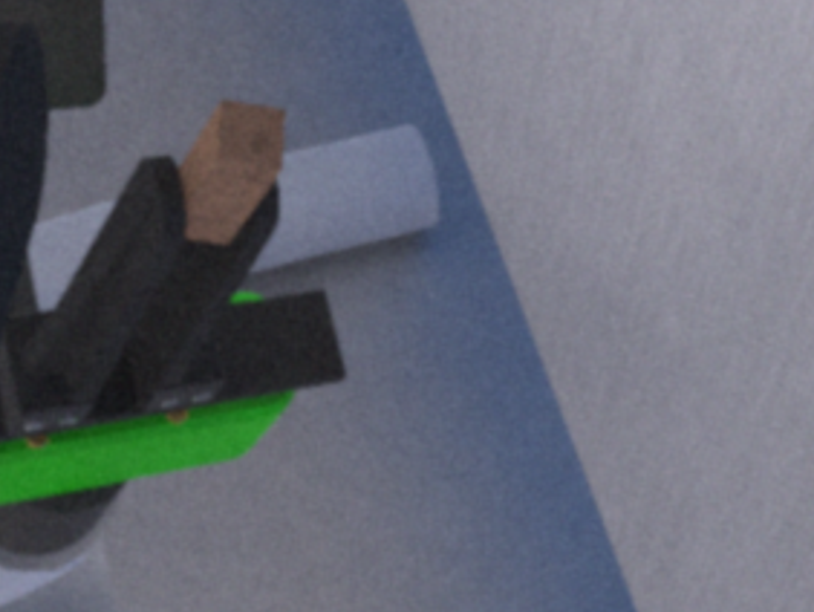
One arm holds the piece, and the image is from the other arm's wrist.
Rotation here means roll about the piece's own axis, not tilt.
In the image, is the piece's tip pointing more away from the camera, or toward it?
toward
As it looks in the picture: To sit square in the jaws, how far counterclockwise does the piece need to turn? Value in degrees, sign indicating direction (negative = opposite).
+16
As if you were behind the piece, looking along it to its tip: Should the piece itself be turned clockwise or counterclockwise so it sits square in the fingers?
clockwise
